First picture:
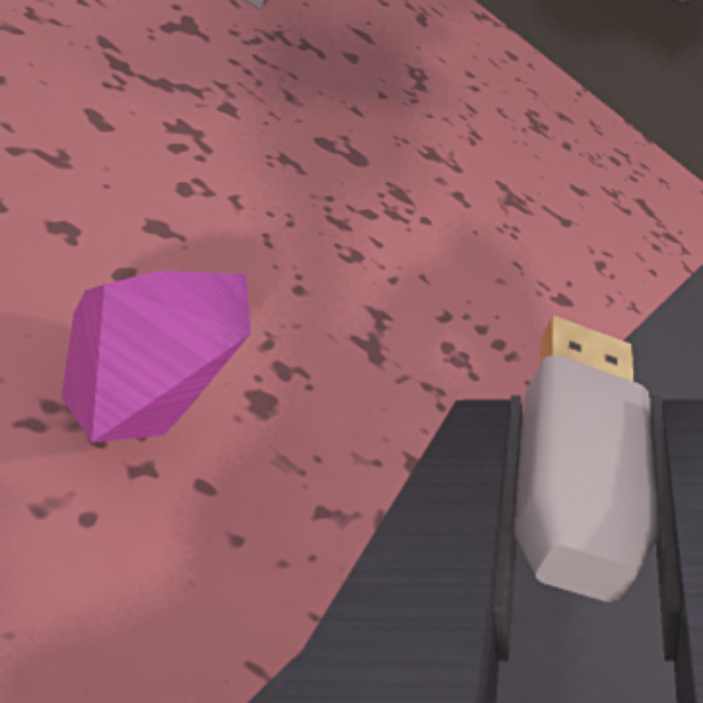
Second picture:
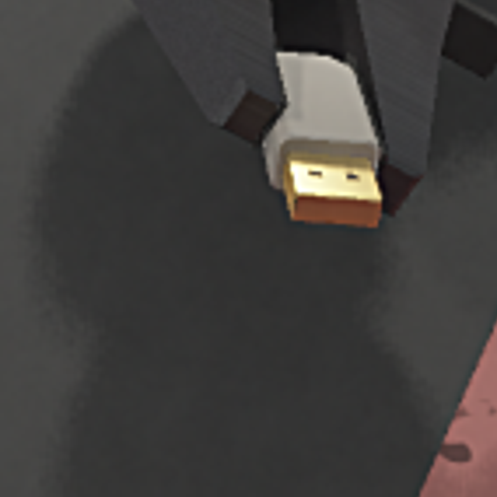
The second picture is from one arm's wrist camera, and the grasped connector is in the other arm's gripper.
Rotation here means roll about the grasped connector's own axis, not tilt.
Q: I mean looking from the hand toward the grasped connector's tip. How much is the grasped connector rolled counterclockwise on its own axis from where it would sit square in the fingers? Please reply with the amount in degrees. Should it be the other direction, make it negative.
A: -24

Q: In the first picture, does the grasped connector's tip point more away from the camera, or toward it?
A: Away

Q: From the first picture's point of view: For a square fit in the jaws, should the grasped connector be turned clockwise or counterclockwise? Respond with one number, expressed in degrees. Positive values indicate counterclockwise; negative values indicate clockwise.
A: 24

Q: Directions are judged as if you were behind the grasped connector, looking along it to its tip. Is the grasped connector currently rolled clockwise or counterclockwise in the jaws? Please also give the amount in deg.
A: Clockwise, 24 degrees
